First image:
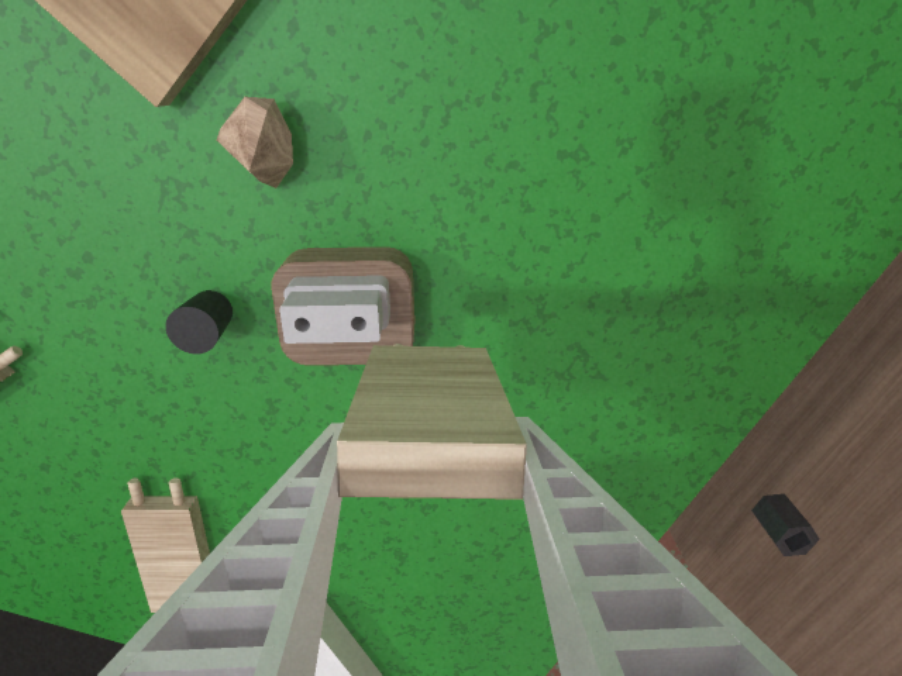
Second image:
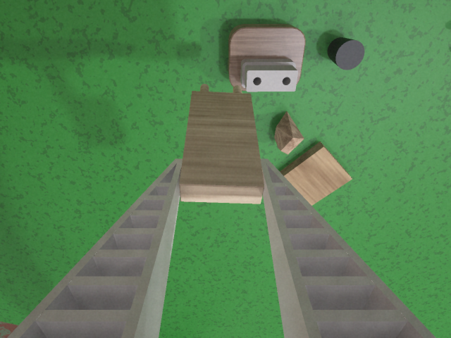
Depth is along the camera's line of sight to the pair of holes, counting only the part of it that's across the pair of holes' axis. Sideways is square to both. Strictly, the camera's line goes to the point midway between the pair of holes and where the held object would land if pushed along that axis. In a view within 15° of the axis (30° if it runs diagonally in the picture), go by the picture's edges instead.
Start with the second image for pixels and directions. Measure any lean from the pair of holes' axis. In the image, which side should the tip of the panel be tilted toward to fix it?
Left
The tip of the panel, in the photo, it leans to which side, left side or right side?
right
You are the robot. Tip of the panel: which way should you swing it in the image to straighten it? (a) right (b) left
b
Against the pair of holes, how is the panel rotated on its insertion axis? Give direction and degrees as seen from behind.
Clockwise 3°
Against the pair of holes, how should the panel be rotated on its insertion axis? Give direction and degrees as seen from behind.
Anticlockwise 3°
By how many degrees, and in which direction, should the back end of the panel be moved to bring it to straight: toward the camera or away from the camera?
11°, toward the camera
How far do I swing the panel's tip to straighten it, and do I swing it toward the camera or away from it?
11°, away from the camera
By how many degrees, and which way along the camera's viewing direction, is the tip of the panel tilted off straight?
11° toward the camera
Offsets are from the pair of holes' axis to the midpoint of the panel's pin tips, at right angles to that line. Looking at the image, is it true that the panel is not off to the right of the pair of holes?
Yes
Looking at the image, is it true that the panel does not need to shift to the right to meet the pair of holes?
No
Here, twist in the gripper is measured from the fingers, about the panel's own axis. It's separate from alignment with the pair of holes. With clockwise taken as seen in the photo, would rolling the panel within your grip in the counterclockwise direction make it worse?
No
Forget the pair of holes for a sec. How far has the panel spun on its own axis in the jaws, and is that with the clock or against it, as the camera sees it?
3 degrees with the clock
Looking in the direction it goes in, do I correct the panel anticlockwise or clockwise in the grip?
anticlockwise
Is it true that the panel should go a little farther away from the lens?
Yes
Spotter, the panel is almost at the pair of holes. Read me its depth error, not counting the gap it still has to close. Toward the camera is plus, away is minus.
+14 mm
